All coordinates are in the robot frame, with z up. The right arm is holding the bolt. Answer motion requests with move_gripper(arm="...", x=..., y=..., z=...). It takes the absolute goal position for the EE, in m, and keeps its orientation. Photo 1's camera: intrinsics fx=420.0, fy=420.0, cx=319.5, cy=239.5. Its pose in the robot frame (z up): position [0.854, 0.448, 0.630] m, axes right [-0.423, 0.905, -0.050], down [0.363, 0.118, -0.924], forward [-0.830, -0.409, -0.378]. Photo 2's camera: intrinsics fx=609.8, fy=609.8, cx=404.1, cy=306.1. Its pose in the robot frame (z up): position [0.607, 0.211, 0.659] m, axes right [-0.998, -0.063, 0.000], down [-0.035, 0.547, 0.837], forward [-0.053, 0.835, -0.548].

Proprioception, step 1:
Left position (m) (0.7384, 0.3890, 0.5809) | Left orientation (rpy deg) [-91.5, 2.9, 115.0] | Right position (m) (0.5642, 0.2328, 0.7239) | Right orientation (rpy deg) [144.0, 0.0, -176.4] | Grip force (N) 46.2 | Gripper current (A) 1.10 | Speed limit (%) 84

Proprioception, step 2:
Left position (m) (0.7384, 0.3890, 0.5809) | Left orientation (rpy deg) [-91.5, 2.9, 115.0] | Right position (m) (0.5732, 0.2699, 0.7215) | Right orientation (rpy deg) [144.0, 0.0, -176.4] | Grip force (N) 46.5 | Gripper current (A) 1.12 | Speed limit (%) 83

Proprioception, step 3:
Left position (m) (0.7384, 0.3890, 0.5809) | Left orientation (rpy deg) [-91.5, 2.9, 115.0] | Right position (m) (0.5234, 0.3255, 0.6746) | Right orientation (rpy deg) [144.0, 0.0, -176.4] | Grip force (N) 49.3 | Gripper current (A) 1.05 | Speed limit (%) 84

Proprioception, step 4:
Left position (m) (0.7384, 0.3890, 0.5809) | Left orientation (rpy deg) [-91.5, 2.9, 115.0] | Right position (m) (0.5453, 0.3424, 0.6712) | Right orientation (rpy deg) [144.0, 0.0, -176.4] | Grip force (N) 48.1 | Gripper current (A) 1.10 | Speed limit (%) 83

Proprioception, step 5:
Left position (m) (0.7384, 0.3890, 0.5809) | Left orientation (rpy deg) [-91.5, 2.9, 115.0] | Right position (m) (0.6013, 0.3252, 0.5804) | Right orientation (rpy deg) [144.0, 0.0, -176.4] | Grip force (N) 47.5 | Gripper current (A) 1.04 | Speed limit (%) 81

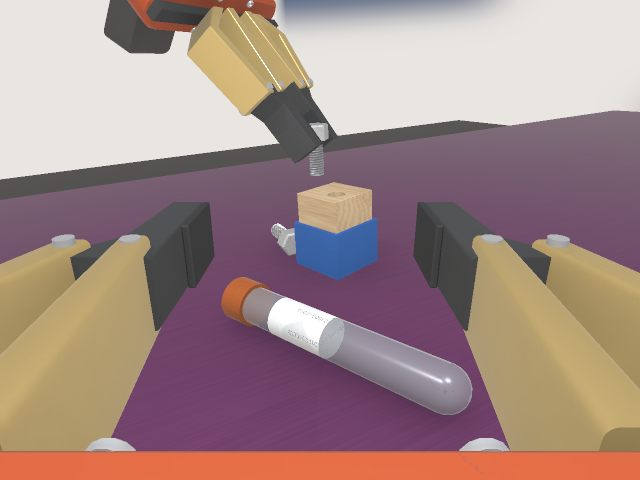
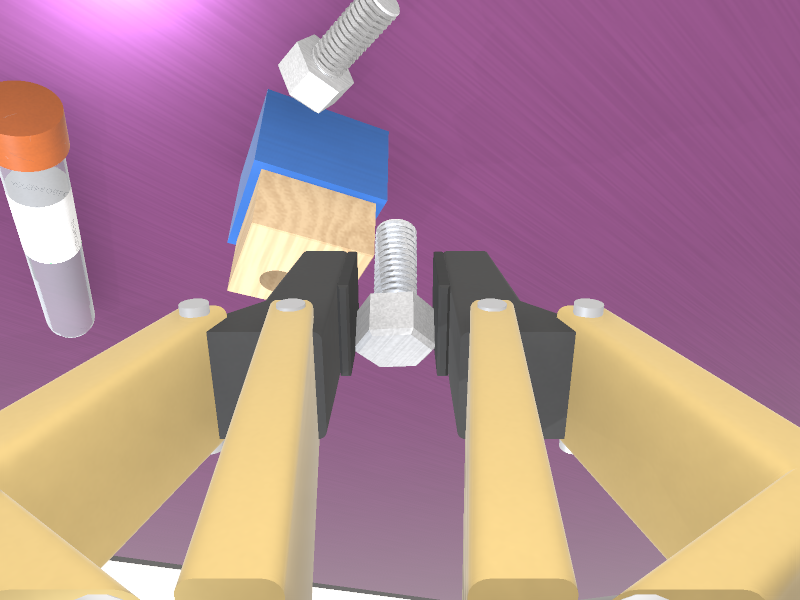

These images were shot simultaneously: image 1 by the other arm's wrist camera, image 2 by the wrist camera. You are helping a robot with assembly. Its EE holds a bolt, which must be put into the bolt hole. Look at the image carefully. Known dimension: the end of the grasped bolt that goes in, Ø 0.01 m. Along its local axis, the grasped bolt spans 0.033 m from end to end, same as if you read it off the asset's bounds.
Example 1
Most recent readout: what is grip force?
47.5 N
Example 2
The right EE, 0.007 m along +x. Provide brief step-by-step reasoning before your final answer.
Now at (0.6013, 0.3252, 0.5804)
Move by (0.0070, 0.0000, 0.0000)
x: 0.6013 + 0.0070 = 0.6083
y: 0.3252 + 0.0000 = 0.3252
z: 0.5804 + 0.0000 = 0.5804
Answer: move_gripper(arm="right", x=0.6083, y=0.3252, z=0.5804)
